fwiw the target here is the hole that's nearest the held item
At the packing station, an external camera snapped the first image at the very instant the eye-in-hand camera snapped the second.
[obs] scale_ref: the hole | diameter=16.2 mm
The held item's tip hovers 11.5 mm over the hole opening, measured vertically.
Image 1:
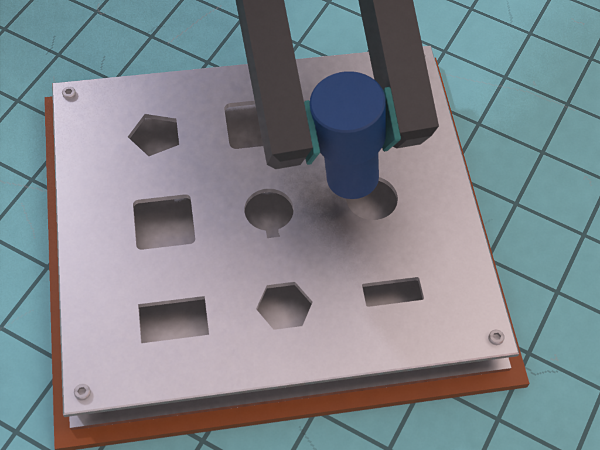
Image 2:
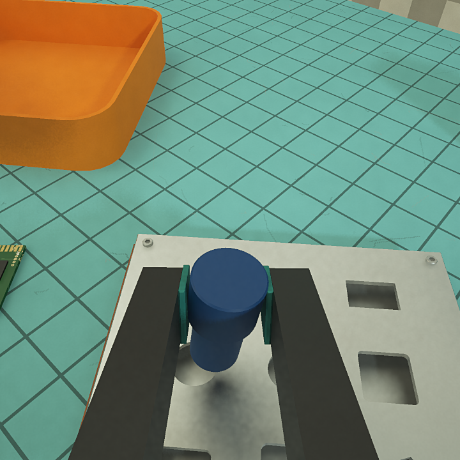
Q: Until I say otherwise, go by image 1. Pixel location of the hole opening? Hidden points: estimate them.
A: x=371, y=197
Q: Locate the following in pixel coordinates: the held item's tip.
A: x=352, y=177
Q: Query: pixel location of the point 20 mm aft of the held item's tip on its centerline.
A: x=350, y=140
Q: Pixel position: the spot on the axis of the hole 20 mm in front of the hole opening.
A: x=378, y=161
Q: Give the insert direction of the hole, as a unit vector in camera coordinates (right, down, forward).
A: [-0.03, 0.51, 0.86]
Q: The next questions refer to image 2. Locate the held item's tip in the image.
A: x=214, y=349
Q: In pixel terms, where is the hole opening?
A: x=195, y=362
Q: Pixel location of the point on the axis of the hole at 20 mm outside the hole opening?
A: x=191, y=332
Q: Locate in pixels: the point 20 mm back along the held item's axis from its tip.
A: x=221, y=316
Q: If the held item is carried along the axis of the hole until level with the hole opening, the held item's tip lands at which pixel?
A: x=214, y=365
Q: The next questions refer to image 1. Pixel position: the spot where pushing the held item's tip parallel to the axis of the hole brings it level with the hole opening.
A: x=349, y=198
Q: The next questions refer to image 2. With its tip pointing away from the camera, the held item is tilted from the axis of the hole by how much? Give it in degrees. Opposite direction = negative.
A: 1
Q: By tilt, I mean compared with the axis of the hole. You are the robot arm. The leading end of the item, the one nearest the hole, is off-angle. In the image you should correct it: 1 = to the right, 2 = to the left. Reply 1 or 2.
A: 1
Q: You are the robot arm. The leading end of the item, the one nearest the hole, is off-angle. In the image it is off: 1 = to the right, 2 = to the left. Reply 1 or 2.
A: 2
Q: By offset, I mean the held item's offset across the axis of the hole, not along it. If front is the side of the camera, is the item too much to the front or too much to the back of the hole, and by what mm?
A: Too much to the front, 2 mm.
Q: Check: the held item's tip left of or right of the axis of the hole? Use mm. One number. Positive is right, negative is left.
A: 7
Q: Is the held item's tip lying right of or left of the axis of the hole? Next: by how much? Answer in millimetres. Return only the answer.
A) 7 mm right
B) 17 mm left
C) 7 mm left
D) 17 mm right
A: A
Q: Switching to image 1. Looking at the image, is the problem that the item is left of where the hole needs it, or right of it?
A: It's left of it.
